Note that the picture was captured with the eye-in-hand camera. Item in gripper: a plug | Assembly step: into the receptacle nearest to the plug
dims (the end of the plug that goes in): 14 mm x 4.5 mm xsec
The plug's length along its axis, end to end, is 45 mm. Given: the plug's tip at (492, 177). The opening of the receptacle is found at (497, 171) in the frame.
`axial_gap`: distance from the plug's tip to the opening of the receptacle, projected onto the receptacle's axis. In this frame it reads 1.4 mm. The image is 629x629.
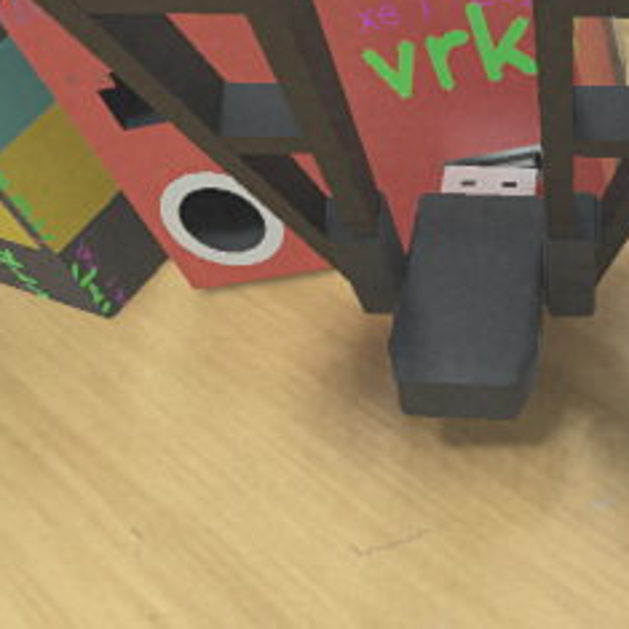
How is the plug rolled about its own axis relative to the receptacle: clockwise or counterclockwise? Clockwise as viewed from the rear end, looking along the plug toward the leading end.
clockwise

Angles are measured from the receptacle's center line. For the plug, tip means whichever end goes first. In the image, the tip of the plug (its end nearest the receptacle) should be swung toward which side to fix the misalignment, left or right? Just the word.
left

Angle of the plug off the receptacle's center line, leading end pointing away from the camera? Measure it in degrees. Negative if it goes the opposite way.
0.4

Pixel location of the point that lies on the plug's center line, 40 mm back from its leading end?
(462, 370)

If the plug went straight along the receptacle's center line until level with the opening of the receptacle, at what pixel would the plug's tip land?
(492, 172)

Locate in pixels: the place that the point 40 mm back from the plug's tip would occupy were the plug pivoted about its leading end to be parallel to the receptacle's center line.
(474, 373)
